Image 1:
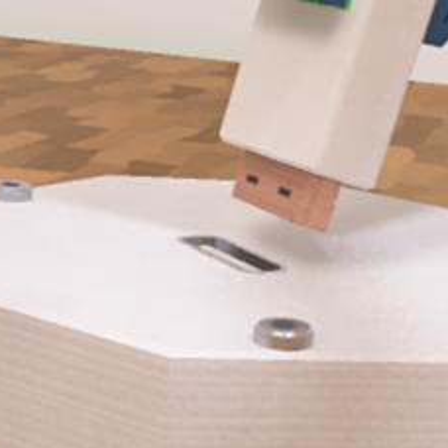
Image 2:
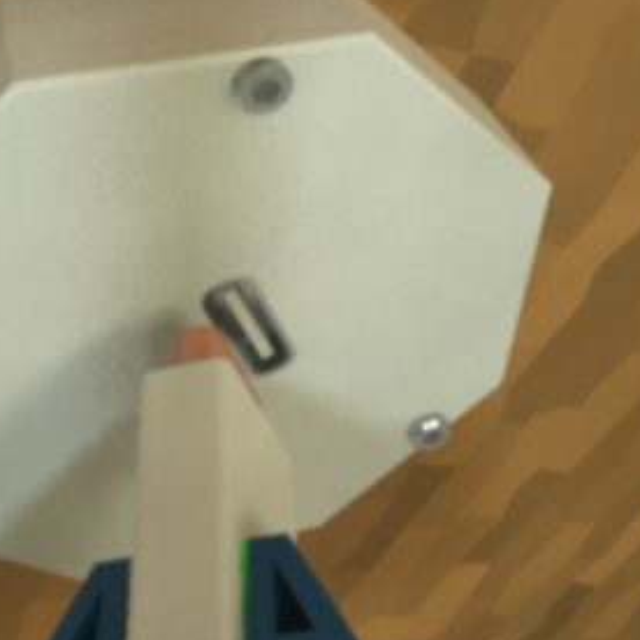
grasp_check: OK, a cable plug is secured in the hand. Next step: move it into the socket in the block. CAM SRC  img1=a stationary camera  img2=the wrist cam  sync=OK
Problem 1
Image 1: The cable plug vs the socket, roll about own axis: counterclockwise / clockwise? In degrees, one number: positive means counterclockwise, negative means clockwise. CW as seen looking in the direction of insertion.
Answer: -1
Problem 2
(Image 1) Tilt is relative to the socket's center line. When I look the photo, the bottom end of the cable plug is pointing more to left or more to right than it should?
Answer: left
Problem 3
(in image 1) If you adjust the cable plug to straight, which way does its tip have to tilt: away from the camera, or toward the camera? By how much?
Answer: Away from the camera, 9 degrees
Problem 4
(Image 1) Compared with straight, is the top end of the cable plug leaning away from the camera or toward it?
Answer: Away
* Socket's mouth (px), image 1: [230, 253]
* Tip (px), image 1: [277, 213]
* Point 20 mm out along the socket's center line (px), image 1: [240, 108]
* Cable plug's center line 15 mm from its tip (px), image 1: [310, 108]
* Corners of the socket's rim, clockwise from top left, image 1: [177, 238], [213, 235], [288, 269], [249, 273]
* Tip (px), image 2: [219, 368]
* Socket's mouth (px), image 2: [250, 329]
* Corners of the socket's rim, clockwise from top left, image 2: [203, 297], [245, 276], [294, 359], [255, 377]
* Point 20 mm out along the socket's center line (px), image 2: [297, 452]
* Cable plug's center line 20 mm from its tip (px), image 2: [220, 517]
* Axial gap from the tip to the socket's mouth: 6 mm
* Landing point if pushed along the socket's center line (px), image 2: [208, 334]
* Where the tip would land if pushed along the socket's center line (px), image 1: [273, 256]
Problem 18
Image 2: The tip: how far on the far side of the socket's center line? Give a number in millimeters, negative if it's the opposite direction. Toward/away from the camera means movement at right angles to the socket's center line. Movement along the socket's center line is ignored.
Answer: -2
